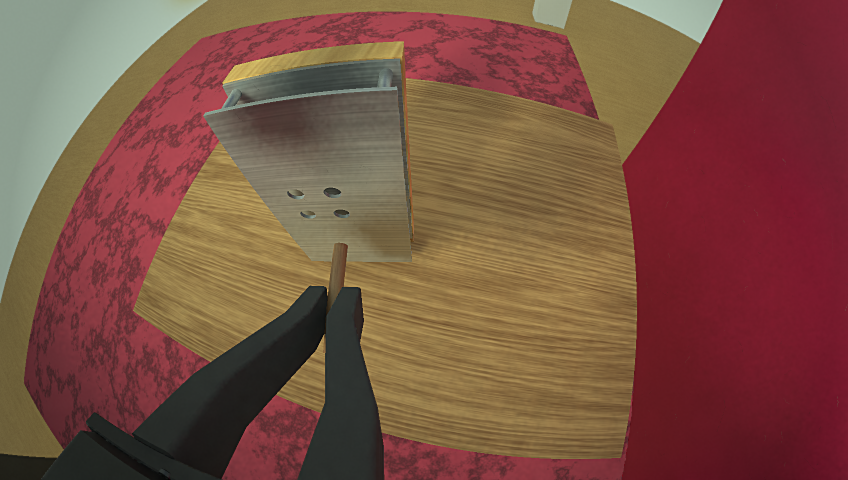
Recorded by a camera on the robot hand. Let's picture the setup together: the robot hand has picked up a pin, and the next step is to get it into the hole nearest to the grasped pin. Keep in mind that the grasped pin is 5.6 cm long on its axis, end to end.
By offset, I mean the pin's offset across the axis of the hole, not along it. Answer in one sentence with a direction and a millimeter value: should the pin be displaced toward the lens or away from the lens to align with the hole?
It should be displaced 5 mm toward the lens.

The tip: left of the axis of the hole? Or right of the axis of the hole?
right

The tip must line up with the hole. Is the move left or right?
left
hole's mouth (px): [341, 213]
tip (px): [340, 245]
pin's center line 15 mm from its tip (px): [337, 272]
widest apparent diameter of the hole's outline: 16 px
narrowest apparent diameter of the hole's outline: 8 px
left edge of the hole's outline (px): [333, 212]
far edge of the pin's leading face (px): [340, 248]
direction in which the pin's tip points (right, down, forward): [0.00, -0.90, 0.43]
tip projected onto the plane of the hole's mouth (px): [344, 218]
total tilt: 0°
